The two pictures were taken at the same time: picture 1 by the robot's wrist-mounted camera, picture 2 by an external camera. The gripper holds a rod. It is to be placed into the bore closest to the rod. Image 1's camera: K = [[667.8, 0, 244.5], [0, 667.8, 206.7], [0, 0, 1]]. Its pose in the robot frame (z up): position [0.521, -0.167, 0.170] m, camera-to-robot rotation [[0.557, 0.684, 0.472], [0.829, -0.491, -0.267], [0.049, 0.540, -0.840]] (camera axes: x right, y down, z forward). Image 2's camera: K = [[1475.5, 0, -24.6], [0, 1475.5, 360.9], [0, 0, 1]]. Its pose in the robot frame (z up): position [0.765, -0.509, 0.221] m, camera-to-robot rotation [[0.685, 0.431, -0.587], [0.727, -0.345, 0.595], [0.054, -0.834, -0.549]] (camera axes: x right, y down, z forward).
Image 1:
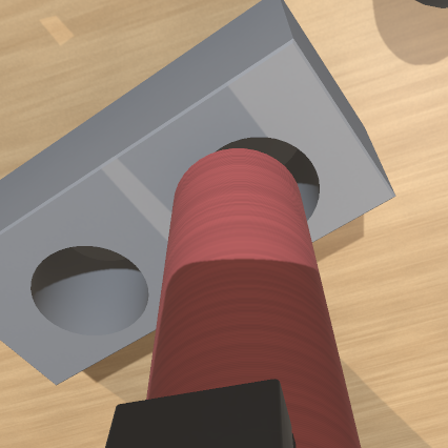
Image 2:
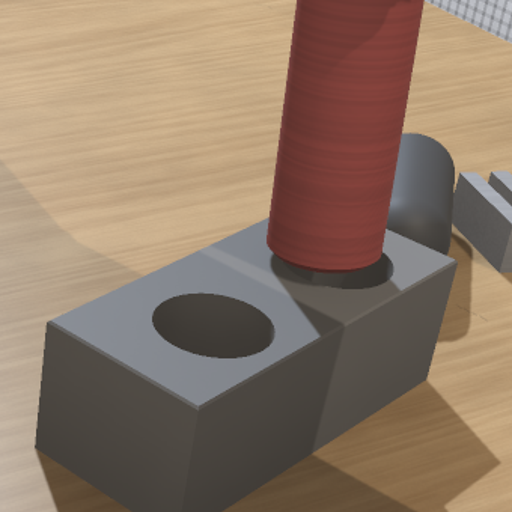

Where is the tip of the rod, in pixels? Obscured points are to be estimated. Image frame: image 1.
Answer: (237, 203)
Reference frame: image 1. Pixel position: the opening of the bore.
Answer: (256, 193)
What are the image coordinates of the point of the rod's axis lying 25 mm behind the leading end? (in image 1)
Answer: (240, 262)
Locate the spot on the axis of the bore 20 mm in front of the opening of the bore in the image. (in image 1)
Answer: (263, 243)
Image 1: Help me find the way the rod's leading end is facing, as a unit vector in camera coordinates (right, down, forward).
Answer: [-0.03, -0.46, 0.89]
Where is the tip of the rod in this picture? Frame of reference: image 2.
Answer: (322, 252)
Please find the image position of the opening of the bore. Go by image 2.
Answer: (336, 260)
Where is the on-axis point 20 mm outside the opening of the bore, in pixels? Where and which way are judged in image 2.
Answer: (351, 191)
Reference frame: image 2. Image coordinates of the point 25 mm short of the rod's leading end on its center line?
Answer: (336, 161)
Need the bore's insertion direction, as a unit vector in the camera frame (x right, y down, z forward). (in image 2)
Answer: [-0.05, 0.83, 0.55]
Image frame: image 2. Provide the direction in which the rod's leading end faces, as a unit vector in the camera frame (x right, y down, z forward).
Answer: [-0.02, 0.88, 0.48]
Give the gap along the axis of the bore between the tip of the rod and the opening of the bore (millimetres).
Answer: 3
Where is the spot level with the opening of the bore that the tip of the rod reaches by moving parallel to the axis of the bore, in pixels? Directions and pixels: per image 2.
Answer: (320, 262)
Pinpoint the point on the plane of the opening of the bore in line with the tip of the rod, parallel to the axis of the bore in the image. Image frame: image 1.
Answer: (236, 197)
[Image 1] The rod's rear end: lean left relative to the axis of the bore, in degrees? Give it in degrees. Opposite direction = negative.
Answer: 0
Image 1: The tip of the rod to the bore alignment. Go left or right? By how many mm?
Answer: 5 mm right
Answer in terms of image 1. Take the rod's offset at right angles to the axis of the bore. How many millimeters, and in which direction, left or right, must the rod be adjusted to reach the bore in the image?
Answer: 5 mm, right
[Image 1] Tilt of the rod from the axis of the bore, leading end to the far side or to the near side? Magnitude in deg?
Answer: 5° to the far side
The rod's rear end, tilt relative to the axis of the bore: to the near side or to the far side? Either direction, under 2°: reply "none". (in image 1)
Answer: Near side
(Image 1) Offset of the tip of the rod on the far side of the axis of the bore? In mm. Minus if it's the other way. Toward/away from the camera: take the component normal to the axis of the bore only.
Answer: 0
